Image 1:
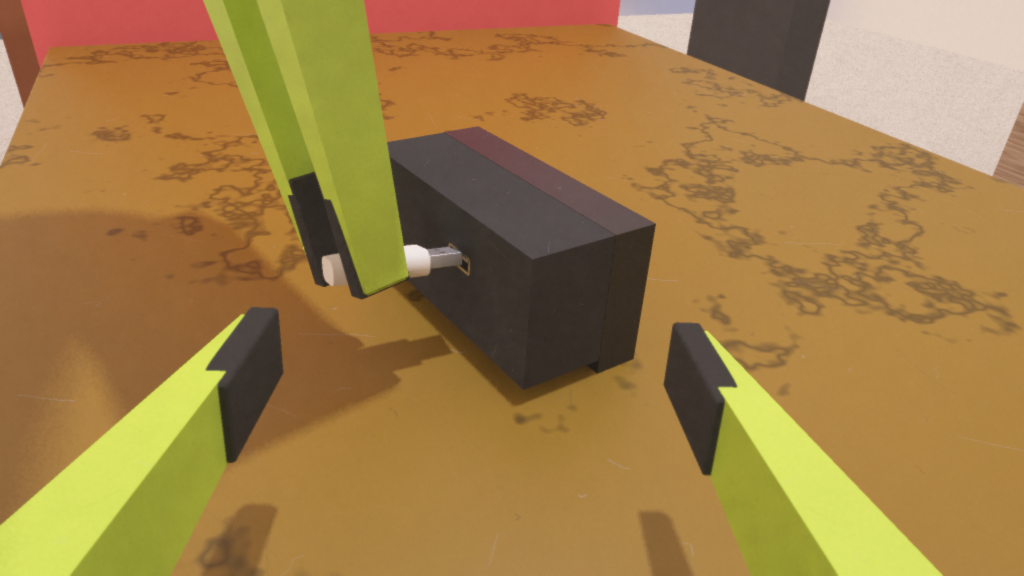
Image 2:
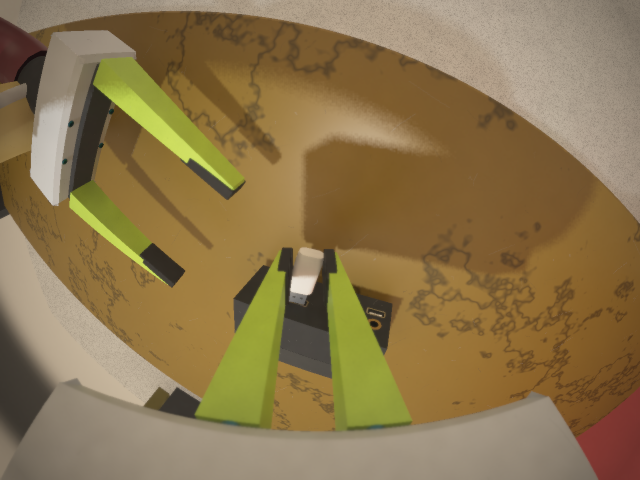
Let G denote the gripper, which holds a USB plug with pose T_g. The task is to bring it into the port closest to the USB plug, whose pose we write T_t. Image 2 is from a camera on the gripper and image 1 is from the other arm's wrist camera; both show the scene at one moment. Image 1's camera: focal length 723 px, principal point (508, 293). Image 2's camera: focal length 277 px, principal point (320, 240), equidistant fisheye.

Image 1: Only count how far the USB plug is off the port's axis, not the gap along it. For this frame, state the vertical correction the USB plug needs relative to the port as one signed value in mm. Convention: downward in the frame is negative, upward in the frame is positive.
-1.4 mm
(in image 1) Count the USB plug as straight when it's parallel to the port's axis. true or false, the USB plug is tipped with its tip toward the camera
true
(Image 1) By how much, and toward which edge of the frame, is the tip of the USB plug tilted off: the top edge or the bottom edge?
7.6° toward the bottom edge
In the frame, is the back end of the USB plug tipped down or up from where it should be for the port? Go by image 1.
up
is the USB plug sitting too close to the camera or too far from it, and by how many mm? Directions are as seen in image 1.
too close to the camera, 2.2 mm
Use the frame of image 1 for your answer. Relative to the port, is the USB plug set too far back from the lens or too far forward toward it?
Too far forward toward the lens, 2.2 mm.
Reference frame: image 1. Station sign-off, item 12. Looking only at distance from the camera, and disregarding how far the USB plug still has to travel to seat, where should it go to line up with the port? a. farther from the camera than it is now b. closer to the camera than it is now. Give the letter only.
a
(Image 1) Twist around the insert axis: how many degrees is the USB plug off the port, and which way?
16.9°, counterclockwise
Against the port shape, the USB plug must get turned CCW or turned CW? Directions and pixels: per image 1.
CW
